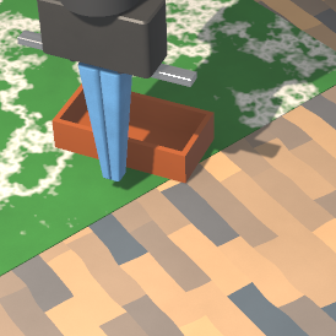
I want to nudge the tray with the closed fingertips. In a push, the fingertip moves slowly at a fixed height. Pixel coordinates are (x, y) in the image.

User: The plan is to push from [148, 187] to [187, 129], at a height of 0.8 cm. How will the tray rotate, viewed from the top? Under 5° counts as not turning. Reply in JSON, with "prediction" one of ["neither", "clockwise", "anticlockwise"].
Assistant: {"prediction": "anticlockwise"}
